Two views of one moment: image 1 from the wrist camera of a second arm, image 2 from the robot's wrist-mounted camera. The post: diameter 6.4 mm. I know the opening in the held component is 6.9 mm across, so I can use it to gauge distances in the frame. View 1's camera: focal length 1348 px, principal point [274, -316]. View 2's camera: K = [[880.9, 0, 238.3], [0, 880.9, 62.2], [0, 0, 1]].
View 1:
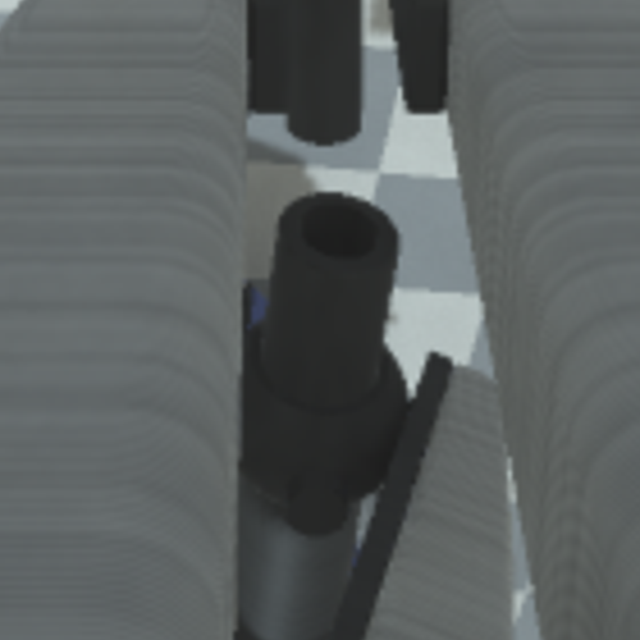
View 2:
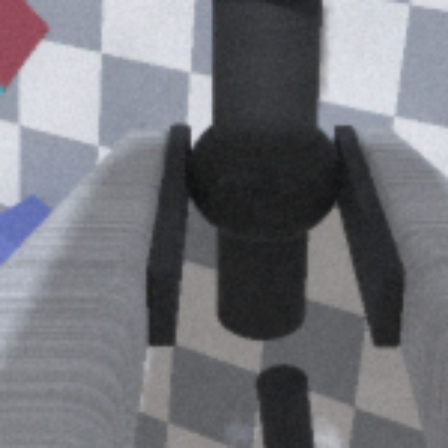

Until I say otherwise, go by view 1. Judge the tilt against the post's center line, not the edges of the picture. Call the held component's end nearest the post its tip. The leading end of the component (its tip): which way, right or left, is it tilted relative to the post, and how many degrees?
Right, 7°
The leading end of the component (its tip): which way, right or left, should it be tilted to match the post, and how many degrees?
Left, 7°
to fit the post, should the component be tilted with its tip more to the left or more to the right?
left
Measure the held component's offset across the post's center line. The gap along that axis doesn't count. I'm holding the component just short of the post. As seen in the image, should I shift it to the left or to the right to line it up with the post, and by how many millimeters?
To the left, 1.4 mm
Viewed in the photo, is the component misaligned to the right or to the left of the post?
Right
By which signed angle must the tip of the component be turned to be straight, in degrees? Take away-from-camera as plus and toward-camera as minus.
+2°
